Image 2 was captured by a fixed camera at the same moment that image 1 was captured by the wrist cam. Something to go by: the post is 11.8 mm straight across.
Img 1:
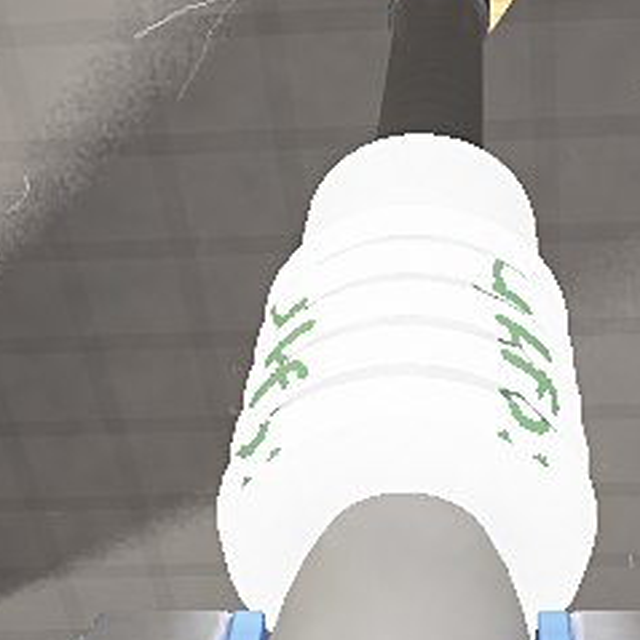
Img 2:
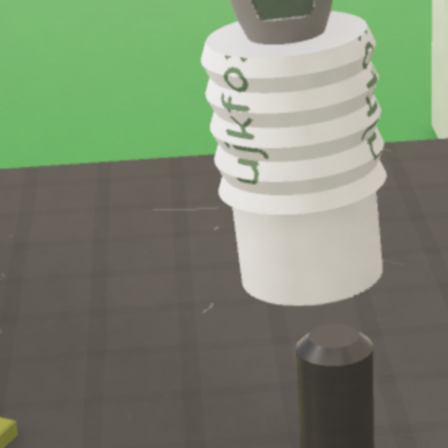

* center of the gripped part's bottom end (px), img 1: [421, 232]
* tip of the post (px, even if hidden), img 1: [425, 196]
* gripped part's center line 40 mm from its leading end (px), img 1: [404, 593]
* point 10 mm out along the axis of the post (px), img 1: [420, 256]
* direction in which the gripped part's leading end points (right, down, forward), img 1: [0.00, -0.43, 0.90]
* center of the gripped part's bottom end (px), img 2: [312, 275]
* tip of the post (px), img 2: [334, 335]
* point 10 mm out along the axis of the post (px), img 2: [332, 276]
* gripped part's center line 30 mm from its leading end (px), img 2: [291, 83]
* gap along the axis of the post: 10 mm
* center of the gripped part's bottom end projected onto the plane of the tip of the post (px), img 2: [314, 336]
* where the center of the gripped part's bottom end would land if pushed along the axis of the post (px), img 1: [426, 172]
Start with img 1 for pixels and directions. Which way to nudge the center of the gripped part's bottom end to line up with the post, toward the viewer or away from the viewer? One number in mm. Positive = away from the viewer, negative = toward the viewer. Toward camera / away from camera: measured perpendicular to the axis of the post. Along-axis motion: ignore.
3
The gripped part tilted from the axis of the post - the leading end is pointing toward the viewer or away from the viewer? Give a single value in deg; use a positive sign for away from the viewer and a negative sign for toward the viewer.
4
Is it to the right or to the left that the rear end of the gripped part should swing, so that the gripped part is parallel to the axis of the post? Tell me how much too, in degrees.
left, 1°
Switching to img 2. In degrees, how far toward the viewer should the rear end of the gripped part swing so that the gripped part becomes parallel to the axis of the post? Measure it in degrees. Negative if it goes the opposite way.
1
